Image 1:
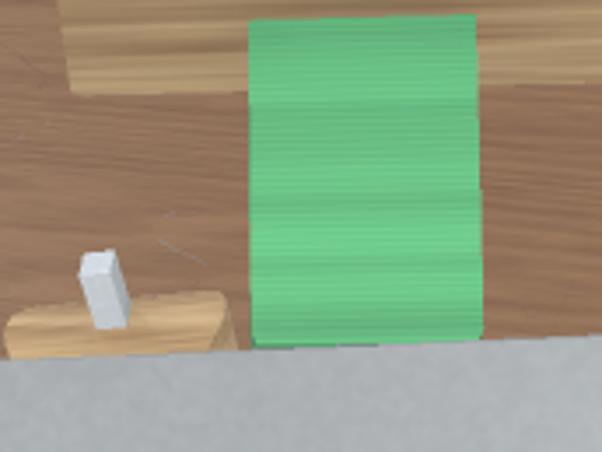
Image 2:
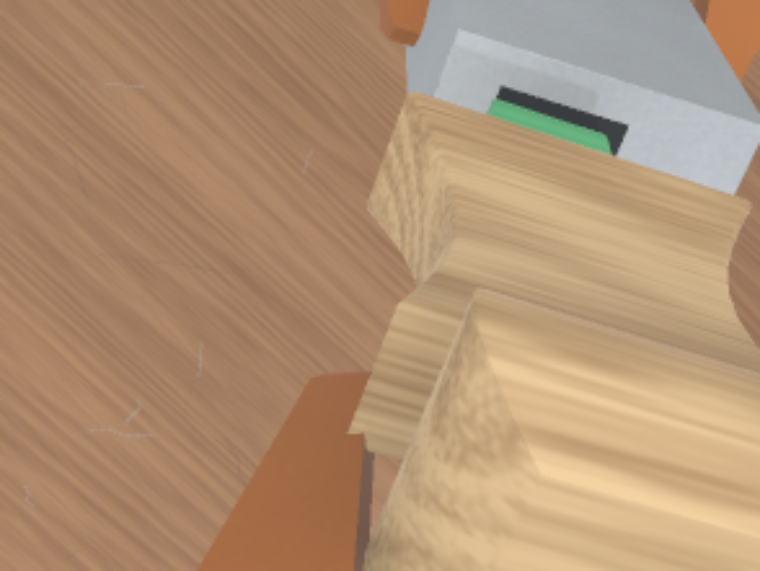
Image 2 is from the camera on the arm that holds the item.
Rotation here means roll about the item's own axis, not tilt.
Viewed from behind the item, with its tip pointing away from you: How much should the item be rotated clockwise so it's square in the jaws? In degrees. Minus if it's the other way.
-24

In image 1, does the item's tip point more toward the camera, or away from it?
Toward

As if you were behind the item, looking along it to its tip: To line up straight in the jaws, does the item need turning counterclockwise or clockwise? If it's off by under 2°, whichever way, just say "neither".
Counterclockwise

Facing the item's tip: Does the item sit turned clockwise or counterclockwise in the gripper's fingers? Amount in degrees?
24° counterclockwise
